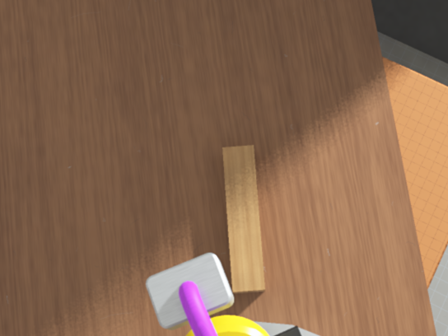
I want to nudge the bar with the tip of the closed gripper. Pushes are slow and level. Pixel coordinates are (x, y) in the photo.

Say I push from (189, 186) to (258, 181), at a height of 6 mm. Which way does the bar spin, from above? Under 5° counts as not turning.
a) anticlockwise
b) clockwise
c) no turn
b
